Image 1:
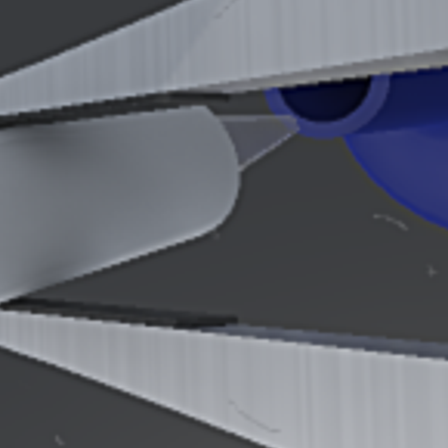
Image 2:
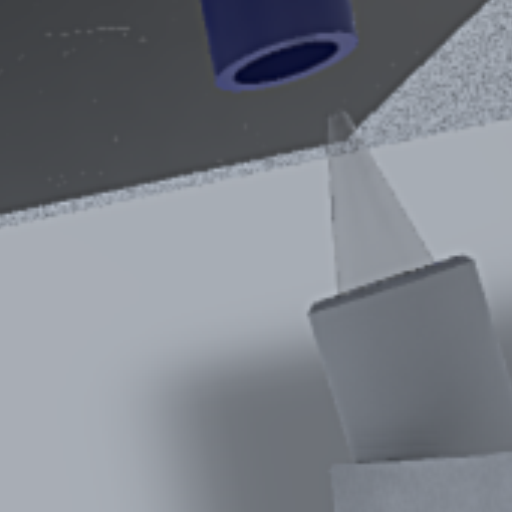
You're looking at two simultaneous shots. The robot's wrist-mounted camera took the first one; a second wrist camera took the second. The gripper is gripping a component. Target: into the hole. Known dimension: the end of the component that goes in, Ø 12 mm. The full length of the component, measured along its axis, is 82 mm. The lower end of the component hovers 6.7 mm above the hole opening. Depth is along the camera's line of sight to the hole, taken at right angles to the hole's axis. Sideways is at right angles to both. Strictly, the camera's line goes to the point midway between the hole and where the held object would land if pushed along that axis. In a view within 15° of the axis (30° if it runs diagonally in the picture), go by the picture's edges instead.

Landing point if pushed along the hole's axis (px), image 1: (324, 121)
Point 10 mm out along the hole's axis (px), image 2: (299, 144)
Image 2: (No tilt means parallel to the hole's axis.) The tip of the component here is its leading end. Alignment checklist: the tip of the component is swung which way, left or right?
left
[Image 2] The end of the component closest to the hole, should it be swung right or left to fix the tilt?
It should be swung right.
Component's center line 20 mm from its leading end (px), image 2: (381, 266)
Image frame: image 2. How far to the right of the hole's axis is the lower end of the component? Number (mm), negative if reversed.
+4.6
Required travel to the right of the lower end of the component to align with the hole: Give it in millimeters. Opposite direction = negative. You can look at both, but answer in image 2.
-4.6
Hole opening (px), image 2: (285, 63)
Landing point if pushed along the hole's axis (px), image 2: (325, 60)
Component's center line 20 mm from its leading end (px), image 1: (180, 159)
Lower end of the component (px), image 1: (289, 125)
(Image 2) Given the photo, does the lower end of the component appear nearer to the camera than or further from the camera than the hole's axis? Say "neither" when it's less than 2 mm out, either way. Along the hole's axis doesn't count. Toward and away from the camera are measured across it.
Further
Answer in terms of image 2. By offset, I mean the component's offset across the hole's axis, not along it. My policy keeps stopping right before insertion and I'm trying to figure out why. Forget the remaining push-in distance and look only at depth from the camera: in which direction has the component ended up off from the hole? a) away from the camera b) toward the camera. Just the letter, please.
a
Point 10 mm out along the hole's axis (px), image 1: (268, 82)
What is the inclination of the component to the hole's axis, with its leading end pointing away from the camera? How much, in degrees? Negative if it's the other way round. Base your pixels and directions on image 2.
-5
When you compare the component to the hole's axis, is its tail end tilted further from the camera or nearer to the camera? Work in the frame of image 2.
Further
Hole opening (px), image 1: (322, 77)
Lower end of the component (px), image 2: (334, 113)
